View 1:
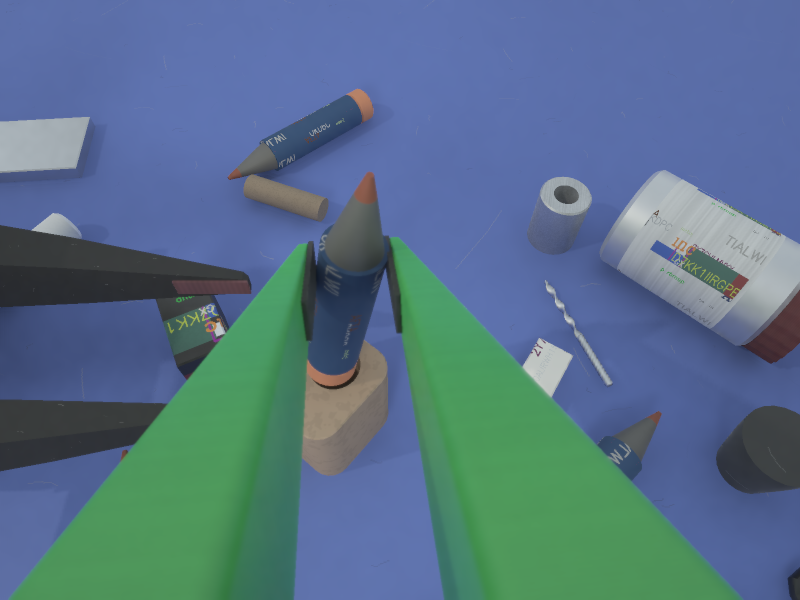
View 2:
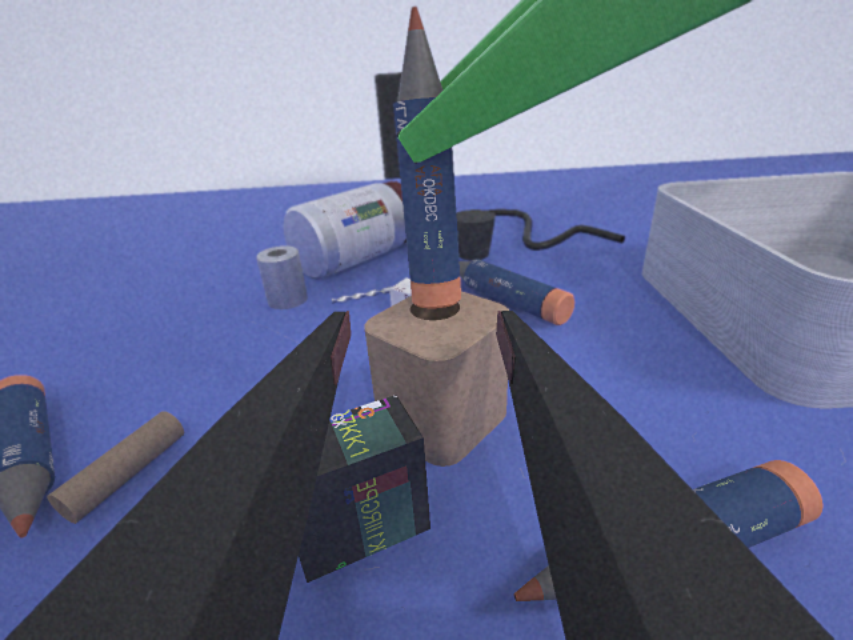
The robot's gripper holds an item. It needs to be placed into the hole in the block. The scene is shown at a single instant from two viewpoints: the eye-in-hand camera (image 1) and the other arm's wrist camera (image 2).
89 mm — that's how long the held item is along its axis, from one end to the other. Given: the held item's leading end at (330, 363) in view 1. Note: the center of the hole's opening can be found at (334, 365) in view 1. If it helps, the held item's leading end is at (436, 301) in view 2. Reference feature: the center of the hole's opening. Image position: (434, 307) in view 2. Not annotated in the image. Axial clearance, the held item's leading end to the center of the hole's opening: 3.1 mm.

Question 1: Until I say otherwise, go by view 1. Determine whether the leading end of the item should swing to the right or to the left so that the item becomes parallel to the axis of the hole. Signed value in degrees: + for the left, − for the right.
-11

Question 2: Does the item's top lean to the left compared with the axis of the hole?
no

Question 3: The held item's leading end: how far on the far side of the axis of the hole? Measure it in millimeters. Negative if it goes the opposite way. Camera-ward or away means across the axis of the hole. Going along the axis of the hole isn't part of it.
-0.5

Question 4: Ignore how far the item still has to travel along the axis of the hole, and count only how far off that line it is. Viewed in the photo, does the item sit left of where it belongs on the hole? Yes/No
Yes
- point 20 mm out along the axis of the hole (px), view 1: (329, 338)
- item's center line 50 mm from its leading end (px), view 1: (347, 280)
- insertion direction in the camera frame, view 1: [-0.01, 0.52, 0.85]
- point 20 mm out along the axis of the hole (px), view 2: (432, 255)
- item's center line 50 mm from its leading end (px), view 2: (425, 151)
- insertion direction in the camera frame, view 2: [0.06, 0.87, 0.50]
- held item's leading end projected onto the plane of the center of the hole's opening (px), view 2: (437, 309)
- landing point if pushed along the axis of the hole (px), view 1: (331, 367)

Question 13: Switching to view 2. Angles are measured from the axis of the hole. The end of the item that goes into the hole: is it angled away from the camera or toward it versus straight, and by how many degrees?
Toward the camera, 11°
